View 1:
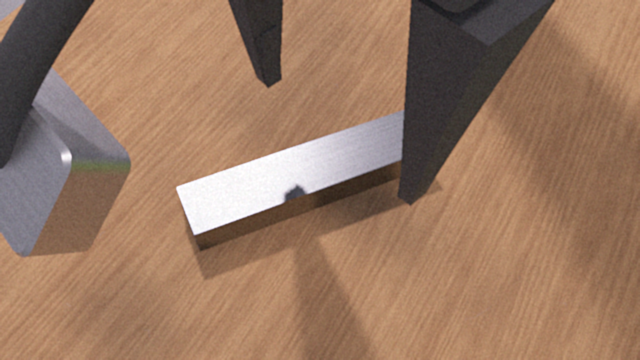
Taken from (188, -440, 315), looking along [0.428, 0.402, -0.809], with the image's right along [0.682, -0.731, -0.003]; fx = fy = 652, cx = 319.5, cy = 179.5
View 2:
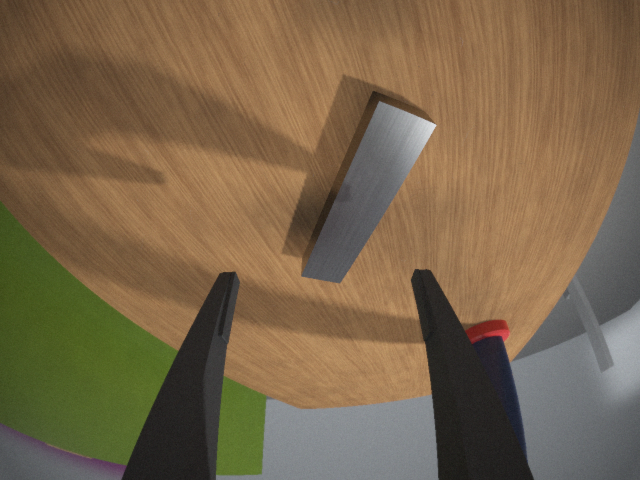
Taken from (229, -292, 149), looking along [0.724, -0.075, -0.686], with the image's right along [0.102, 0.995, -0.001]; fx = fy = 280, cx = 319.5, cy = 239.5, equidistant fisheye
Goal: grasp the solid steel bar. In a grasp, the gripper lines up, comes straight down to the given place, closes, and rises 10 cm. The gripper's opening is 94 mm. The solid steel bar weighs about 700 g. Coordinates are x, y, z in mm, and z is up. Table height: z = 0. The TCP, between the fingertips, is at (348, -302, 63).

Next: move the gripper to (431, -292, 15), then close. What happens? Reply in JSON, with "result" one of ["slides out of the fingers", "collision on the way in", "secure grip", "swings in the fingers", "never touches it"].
{"result": "never touches it"}

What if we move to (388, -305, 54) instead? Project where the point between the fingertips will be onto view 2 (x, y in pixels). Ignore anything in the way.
(325, 300)

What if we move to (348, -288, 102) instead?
(357, 344)
